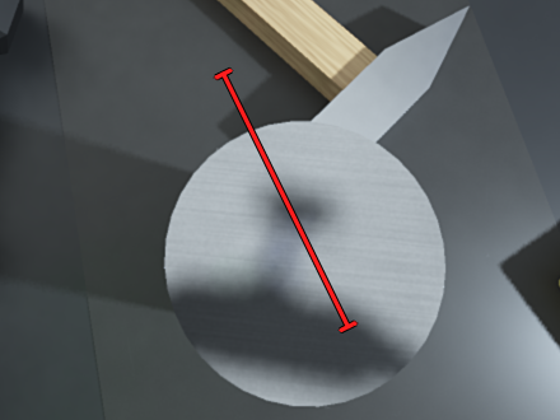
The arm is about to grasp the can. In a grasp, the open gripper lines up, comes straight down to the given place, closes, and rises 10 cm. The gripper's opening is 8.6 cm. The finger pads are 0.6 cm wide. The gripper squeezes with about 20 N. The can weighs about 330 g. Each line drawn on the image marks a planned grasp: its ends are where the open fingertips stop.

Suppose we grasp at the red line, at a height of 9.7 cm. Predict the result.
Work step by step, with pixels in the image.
Open fingertips: (223, 73) and (348, 326)
Way in: a finger hits the can at (361, 346).
Answer: A finger hits the can on the way in.
